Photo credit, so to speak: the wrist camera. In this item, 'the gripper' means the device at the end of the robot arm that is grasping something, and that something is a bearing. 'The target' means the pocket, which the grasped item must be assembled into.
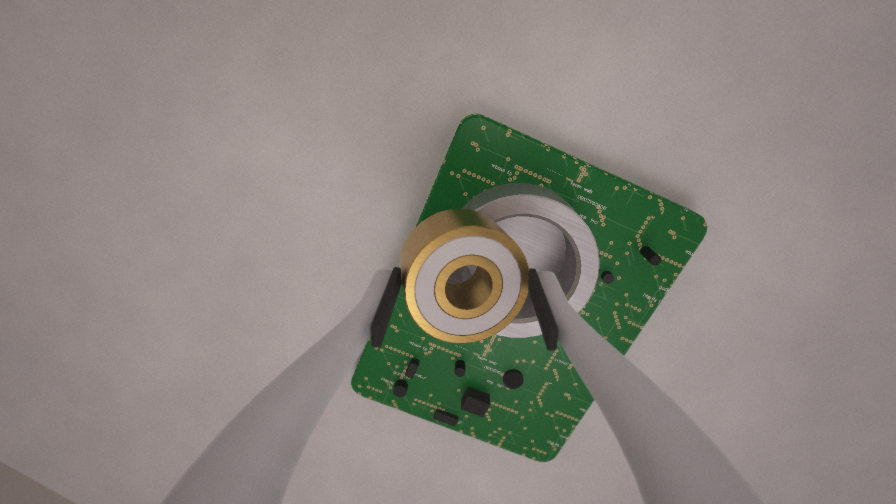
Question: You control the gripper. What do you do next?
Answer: Swing the bearing's rear end 12 degrees left and 2 degrees towards the camera, pivoting on its leading end. Move the bearing 17.9 mm right and 7.0 mm away from the camera. Then slide it straight in.

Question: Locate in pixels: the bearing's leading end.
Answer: [456, 264]

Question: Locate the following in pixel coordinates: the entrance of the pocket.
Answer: [520, 271]

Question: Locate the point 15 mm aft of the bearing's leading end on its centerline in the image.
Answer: [468, 286]

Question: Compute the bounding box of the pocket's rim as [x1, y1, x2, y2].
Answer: [465, 217, 576, 320]

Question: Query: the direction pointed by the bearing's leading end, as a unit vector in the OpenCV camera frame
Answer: [-0.18, -0.34, 0.92]

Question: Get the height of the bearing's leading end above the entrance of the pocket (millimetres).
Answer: 5.8 mm

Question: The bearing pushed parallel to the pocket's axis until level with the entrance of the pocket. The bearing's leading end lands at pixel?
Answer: [456, 256]

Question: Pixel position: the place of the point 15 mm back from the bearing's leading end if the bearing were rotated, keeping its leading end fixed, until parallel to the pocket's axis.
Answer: [455, 286]
